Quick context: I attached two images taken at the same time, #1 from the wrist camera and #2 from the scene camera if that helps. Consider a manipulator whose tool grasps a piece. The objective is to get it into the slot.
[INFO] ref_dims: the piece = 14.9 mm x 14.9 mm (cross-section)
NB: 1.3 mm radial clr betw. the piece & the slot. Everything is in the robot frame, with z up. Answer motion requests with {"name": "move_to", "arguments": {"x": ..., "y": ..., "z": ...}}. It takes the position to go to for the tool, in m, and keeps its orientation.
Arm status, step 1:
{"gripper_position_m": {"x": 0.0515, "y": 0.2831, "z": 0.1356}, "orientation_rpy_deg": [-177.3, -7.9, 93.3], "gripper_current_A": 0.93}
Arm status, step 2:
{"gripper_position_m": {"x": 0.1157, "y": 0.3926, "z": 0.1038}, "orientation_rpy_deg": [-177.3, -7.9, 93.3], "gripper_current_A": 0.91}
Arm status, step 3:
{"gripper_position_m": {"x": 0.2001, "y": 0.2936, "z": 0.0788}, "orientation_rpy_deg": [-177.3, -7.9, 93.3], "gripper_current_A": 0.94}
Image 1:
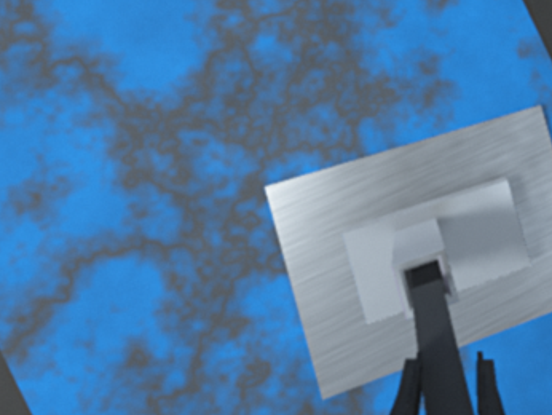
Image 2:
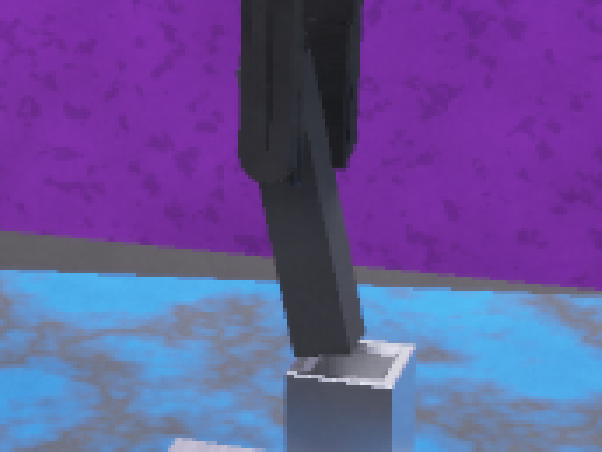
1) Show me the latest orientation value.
[-177.3, -7.9, 93.3]

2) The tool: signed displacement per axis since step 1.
{"x": 0.1486, "y": 0.0105, "z": -0.0568}
